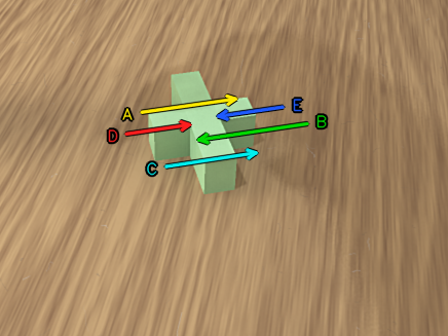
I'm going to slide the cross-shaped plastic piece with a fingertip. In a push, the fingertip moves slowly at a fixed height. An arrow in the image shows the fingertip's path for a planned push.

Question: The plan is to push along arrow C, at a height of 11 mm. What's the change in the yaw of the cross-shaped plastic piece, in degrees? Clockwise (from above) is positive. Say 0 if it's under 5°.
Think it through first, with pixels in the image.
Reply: The push goes from [166, 166] to [256, 152].
In the image, it goes mostly right.
The center of mass is at [201, 129].
The push's line passes below the center of mass.
Pushing right, below the center of mass, turns it counterclockwise.
Answer: -53
